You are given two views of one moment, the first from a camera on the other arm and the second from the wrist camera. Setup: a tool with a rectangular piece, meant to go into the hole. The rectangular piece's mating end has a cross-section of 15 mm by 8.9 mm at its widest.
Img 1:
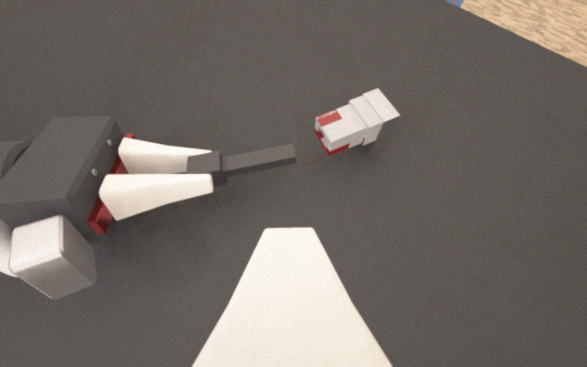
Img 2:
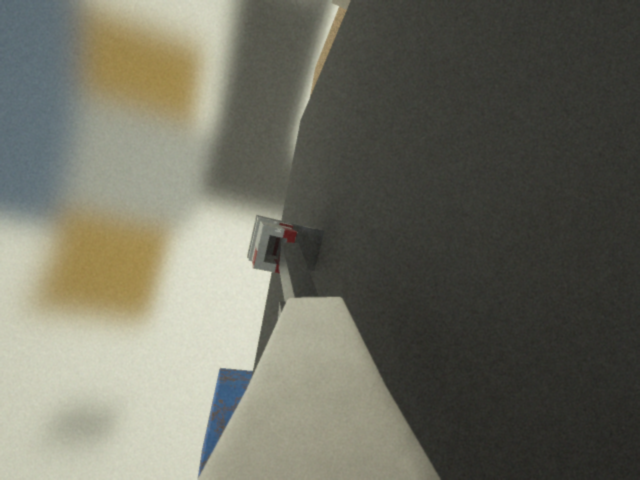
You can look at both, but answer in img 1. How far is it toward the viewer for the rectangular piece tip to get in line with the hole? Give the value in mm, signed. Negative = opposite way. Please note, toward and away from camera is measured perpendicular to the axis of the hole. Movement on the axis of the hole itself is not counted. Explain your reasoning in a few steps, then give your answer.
Tip at (294,153), hole at (322,137)
Gap along the axis ≈ 27.4 mm
Pushed straight in, it lands at (323,141)
Its miss has a component of 0.9 px away from the viewer
Scale that way ≈ 0.37 px/mm
Offset = 0.9 / 0.37 = 2.4 mm
So: 2.4

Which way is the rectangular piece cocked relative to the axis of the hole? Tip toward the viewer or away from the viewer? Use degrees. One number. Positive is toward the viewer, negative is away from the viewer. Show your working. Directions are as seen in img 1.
If it were straight, the rectangular piece would be seen about 78° from end-on
It's seen about 87° from end-on
Its rear end leans 87 - 78 = 9° away from the viewer, so its tip points toward the viewer
So: 9

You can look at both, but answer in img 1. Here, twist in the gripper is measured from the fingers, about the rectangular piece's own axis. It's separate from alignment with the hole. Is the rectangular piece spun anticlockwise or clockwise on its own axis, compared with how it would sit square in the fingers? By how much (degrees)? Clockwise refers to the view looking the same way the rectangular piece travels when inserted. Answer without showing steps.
clockwise, 8 degrees

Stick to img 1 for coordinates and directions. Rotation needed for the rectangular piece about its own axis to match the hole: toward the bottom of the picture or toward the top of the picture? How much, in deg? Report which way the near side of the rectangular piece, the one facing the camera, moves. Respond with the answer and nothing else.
down, 9 degrees

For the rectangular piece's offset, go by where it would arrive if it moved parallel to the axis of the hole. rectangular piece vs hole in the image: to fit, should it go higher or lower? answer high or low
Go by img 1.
high

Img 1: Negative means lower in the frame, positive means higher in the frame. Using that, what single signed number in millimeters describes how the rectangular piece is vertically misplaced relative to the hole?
-4.0 mm
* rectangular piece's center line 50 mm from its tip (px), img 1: (236,165)
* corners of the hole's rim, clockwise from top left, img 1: (318,125), (327,140), (326,148), (317,133)
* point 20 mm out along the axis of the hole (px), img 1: (301,145)
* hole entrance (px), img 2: (275,250)
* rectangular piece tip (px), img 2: (288,255)
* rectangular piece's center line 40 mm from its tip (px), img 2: (299,294)
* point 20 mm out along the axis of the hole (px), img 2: (278,256)
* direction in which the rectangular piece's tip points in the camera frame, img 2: [-0.20, -0.35, 0.92]
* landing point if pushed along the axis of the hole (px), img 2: (282,248)

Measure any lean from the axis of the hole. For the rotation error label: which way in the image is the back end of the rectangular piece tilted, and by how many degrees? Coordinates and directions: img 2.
Left, 2°

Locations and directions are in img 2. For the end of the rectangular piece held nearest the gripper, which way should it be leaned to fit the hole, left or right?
right
